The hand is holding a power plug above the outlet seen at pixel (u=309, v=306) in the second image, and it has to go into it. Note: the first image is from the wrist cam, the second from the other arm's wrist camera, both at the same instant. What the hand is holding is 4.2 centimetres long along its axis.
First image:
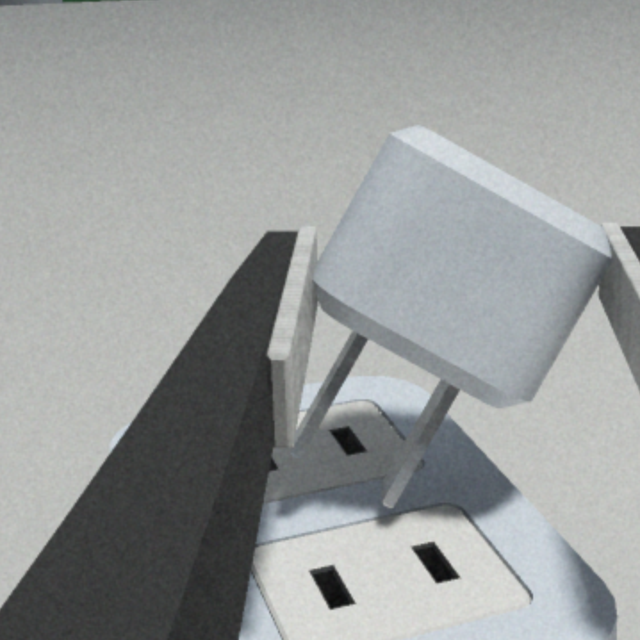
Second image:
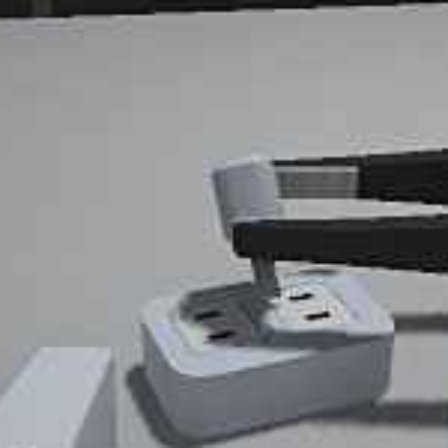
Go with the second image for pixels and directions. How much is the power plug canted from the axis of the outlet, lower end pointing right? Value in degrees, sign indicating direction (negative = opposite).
13
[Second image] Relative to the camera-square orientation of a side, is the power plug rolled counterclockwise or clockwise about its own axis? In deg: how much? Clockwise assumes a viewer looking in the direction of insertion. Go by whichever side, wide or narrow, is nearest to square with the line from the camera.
Hard to tell from this view: probably between 27° clockwise and 3° counterclockwise. I'd look again from closer, or from another side.
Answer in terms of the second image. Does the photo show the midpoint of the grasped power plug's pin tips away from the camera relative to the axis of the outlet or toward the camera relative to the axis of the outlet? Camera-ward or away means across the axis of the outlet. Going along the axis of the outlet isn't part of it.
Toward
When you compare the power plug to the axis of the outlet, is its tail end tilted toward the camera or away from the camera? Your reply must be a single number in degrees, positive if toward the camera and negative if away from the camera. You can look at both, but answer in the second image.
-31
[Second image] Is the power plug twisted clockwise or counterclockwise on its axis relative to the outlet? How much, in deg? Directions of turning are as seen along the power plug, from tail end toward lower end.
Clockwise, 22°
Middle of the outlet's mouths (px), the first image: x=384, y=574
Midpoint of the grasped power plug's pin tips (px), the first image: x=340, y=474
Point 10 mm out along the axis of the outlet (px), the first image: x=382, y=496
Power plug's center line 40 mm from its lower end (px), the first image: x=500, y=192
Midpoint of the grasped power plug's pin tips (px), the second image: x=271, y=299
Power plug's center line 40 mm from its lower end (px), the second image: x=243, y=171
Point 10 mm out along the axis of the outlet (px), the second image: x=310, y=278
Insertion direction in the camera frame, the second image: [-0.03, 0.87, 0.49]
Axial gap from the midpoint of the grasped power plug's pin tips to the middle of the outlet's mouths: 6 mm
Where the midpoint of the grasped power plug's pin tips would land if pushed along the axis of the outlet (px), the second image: x=270, y=315
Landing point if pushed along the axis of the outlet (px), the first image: x=341, y=516
